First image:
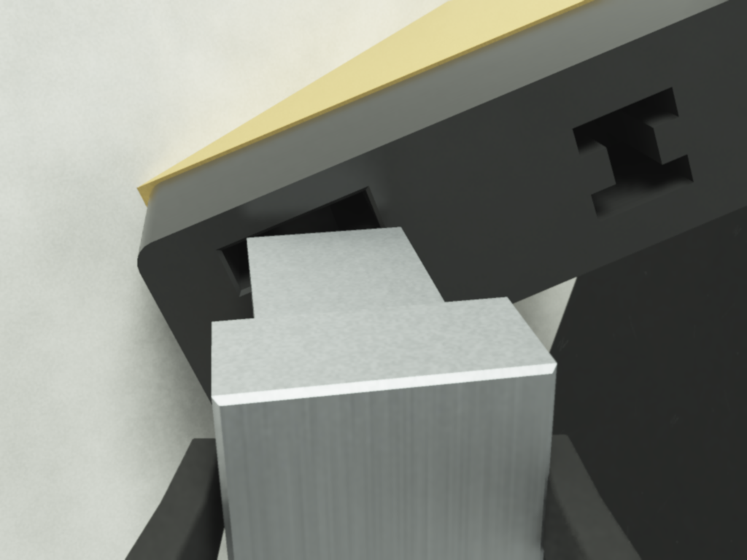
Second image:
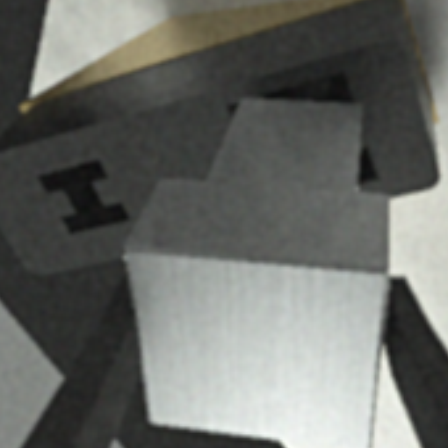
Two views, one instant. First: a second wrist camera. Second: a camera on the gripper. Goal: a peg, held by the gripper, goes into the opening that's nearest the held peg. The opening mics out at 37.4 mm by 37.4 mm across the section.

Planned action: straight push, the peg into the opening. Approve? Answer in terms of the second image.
No. Roll the peg 20° counterclockwise, as seen from its back end. Then guide it straight in.
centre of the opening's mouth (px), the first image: [323, 286]
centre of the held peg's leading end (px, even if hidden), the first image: [327, 301]
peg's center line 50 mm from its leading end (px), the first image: [357, 407]
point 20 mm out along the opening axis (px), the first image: [333, 321]
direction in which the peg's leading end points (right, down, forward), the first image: [-0.16, -0.38, 0.91]
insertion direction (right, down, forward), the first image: [-0.17, -0.39, 0.91]
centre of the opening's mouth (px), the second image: [303, 142]
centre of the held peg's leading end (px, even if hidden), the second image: [301, 152]
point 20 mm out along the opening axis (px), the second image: [296, 173]
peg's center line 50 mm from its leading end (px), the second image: [279, 249]
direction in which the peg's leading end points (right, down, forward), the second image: [0.16, -0.49, 0.86]
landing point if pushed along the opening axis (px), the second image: [303, 141]
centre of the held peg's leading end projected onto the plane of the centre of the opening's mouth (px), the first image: [323, 288]
